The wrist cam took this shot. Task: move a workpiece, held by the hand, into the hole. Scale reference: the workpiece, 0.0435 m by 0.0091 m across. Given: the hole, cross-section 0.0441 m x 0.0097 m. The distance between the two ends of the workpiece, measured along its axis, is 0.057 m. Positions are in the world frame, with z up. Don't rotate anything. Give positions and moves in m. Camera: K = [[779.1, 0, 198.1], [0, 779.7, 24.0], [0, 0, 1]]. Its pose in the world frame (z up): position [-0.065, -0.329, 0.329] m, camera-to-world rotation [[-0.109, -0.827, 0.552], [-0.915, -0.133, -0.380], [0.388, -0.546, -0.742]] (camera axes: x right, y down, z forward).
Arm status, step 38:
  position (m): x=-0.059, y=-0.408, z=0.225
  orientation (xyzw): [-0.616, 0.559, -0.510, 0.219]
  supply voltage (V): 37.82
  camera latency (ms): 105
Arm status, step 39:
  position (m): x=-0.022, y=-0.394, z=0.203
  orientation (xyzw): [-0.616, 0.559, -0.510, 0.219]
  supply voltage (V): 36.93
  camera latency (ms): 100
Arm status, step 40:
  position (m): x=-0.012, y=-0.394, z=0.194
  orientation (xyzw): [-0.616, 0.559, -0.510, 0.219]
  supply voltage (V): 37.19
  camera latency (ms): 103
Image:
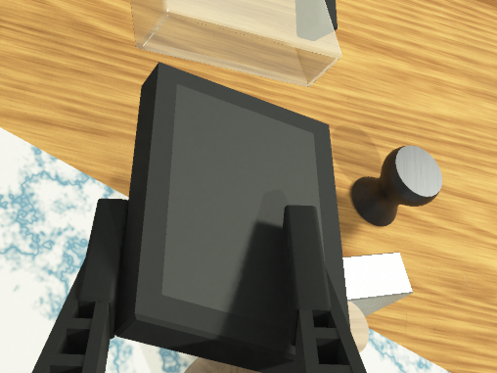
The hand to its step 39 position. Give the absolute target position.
x=-0.022, y=-0.394, z=0.203
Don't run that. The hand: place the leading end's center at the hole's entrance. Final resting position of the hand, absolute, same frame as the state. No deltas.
x=-0.002, y=-0.394, z=0.200
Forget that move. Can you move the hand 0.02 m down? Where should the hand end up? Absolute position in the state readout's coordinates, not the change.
x=-0.012, y=-0.394, z=0.174
